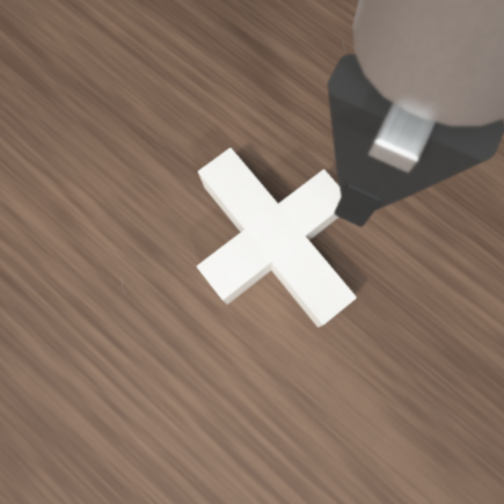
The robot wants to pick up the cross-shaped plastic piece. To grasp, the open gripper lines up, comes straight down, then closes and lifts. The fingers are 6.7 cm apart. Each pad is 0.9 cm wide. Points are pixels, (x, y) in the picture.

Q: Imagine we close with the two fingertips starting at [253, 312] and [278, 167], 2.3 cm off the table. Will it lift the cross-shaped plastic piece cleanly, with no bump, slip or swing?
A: No
